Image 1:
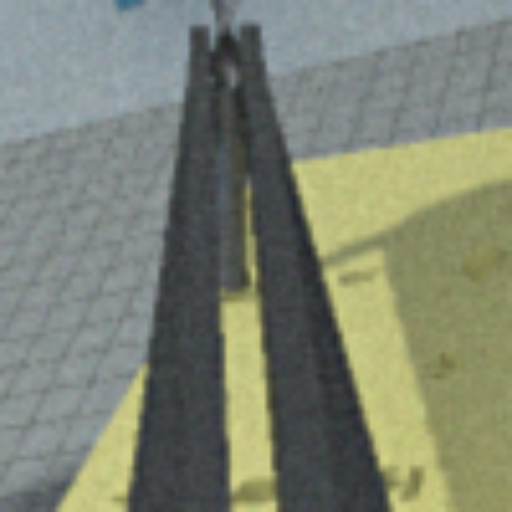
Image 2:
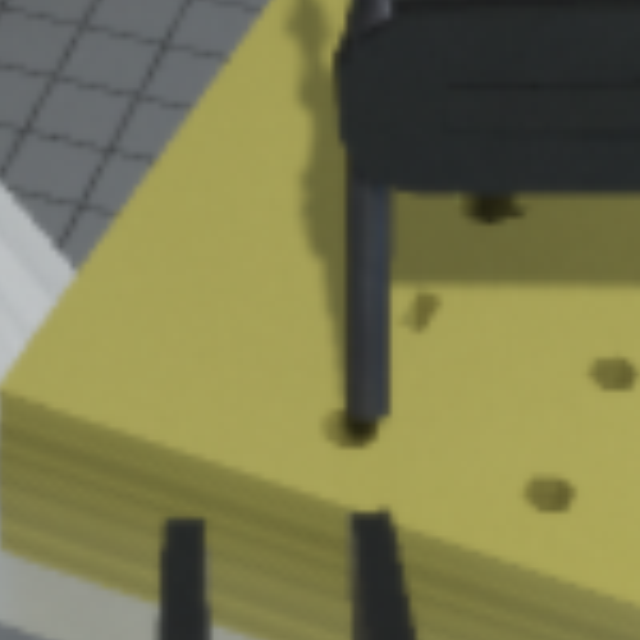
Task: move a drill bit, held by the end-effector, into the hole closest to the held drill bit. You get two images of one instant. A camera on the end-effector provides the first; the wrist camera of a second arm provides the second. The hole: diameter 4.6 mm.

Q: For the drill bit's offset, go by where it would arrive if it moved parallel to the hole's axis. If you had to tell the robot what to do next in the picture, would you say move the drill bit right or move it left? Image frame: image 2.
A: I'd say move it left.
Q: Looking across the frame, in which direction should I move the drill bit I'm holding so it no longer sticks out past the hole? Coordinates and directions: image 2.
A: To the left.
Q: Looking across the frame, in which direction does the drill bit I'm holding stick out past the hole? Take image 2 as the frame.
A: To the right.
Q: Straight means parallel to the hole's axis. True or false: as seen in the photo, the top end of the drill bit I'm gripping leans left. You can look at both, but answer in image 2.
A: True
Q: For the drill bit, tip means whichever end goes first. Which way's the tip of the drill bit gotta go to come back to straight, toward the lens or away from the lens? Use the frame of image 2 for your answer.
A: Away
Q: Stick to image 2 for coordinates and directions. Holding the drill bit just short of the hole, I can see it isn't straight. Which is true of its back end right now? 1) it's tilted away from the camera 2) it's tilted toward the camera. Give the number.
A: 1
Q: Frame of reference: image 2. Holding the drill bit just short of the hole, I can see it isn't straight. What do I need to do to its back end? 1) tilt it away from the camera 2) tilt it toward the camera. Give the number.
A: 2
